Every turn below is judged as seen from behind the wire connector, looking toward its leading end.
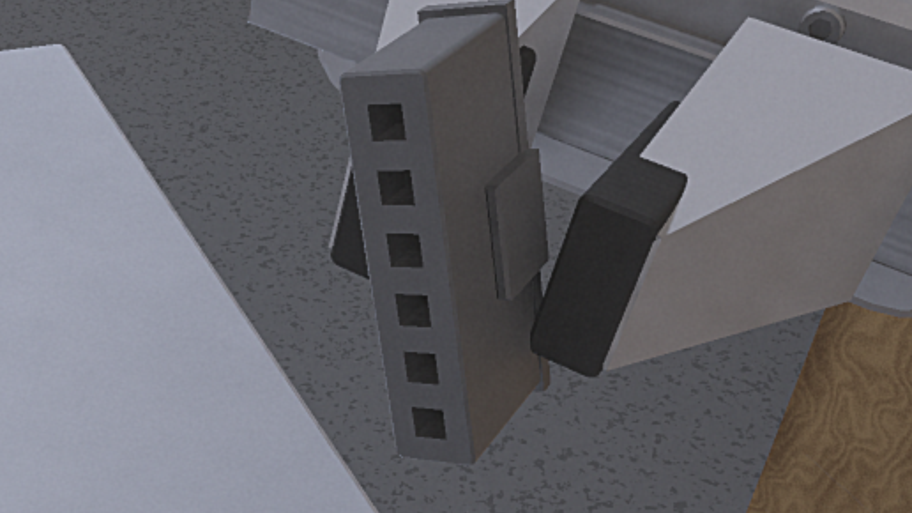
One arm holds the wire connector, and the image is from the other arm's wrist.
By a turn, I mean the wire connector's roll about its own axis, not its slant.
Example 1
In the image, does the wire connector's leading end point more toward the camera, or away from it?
toward

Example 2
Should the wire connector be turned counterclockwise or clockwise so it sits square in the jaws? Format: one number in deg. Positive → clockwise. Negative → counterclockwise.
-23
